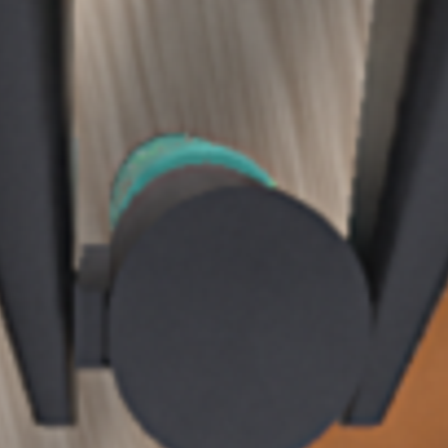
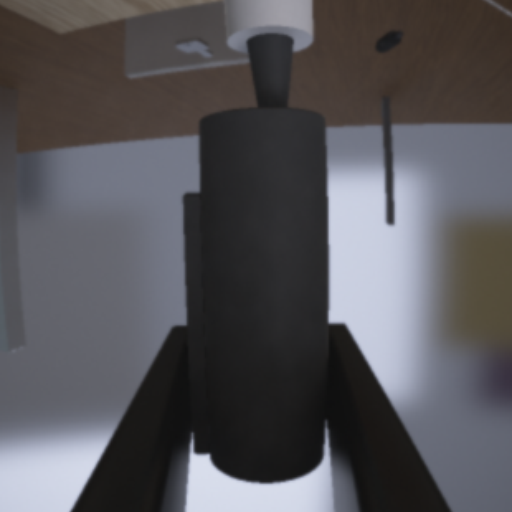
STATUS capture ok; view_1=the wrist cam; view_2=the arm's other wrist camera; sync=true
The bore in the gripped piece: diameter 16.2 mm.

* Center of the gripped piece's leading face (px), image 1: (200, 269)
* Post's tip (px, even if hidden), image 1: (216, 268)
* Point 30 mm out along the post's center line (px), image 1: (237, 298)
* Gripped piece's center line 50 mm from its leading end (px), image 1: (235, 328)
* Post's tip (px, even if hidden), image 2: (272, 110)
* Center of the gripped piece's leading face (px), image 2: (262, 119)
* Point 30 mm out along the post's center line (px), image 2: (277, 310)
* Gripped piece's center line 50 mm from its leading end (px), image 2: (266, 436)
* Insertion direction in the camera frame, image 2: [-0.02, -1.00, -0.02]
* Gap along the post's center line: 1 mm
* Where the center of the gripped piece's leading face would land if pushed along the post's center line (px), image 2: (261, 110)
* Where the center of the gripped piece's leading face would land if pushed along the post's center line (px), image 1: (199, 268)
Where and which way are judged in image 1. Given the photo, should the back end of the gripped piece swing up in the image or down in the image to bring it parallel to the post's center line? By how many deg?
0°
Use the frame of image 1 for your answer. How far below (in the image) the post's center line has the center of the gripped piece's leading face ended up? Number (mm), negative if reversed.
0
